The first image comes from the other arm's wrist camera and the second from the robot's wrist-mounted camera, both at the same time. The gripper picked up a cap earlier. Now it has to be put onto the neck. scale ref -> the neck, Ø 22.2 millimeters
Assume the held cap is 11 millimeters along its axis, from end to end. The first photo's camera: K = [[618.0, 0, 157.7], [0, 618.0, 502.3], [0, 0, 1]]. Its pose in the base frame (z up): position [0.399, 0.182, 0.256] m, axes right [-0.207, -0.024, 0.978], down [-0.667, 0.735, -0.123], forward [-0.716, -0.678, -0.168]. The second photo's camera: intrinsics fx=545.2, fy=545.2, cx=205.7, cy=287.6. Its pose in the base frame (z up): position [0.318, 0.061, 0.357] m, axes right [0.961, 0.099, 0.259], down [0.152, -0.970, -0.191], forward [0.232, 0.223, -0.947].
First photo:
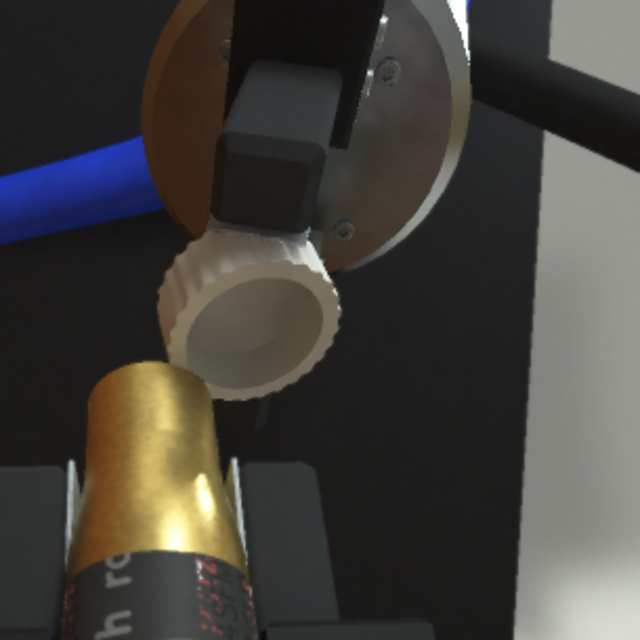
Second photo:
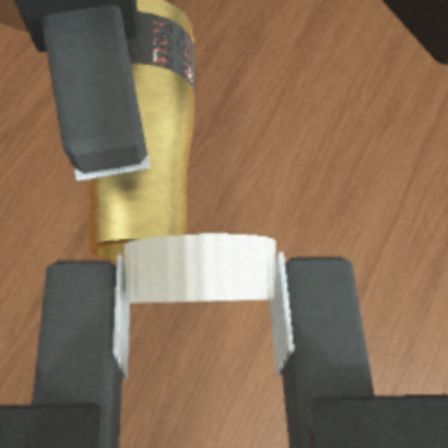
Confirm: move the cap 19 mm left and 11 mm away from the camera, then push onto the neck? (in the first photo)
Not yet. Tilt the cap's back end 7° right, pivoting on its leading end. Then make that move, and slide it straight on.
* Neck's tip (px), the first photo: [150, 407]
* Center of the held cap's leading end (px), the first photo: [254, 338]
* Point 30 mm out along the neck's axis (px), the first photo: [146, 303]
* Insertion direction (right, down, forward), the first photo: [0.04, 0.81, -0.58]
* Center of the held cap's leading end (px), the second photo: [199, 244]
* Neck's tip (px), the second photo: [138, 252]
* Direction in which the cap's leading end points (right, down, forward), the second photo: [-0.03, -1.00, 0.03]
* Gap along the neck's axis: 2 mm
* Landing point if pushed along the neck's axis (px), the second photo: [199, 232]
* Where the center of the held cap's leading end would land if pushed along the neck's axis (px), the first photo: [256, 348]
